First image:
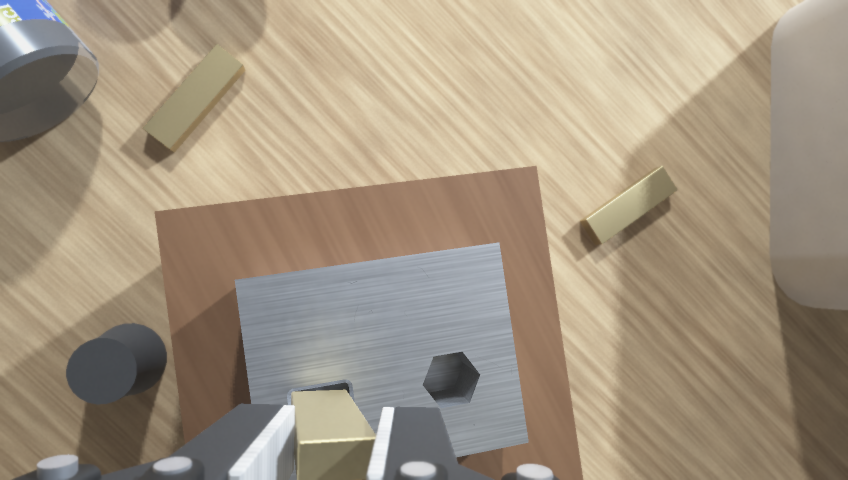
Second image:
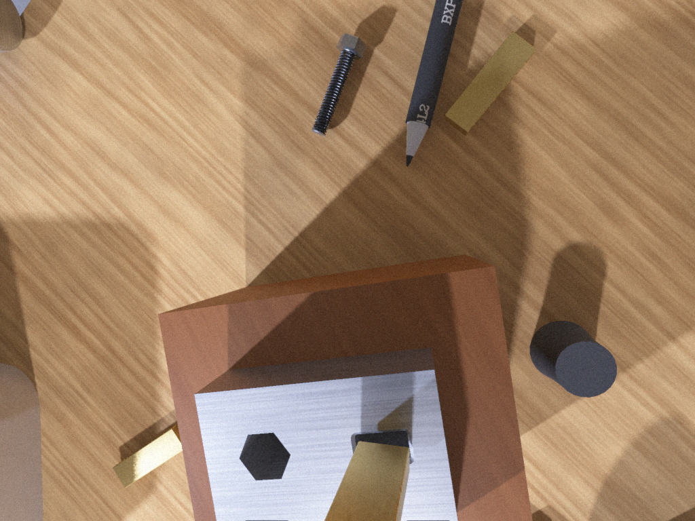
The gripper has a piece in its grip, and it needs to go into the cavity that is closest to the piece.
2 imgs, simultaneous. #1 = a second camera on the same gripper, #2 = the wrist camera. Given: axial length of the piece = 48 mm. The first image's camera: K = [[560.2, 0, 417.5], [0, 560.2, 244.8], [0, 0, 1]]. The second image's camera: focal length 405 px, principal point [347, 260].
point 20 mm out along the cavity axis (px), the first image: [320, 423]
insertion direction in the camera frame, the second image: [0.16, -0.06, 0.98]
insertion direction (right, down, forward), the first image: [-0.16, 0.05, 0.99]
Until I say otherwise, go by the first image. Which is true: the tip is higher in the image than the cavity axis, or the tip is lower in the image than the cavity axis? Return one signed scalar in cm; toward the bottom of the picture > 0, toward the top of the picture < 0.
-0.04
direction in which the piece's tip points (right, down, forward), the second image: [0.25, -0.09, 0.96]
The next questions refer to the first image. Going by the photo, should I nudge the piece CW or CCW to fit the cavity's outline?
Nudge it 9° CCW.
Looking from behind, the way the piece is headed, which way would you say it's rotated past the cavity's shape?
Clockwise.
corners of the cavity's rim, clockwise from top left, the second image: [353, 436], [406, 432], [411, 460], [358, 464]
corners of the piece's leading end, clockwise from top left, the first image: [291, 391], [346, 389], [346, 417], [290, 420]
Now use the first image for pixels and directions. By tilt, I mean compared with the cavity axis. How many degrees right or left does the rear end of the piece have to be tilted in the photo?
5° left.
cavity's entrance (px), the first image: [321, 403]
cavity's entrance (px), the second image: [382, 448]
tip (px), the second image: [383, 456]
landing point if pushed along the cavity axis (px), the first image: [319, 401]
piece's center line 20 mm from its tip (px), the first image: [325, 423]
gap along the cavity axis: 0.33 cm
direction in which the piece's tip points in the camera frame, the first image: [-0.24, 0.07, 0.97]
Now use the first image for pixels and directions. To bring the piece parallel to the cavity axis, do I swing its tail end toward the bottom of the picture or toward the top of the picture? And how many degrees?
1 degree down
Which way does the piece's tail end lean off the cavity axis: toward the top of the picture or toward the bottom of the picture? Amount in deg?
1 degree up
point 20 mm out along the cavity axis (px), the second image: [375, 493]
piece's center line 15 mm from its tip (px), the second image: [373, 491]
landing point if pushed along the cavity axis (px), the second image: [384, 449]
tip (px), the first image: [318, 404]
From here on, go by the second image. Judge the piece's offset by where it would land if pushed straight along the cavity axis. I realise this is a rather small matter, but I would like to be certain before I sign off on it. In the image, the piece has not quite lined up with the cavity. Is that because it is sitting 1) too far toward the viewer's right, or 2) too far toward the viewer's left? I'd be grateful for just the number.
1
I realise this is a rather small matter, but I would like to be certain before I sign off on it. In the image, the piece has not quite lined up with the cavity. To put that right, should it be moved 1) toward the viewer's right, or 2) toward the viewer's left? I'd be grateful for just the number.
2
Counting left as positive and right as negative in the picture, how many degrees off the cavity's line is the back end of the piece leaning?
5°
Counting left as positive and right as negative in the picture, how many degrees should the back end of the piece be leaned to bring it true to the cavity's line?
-5°
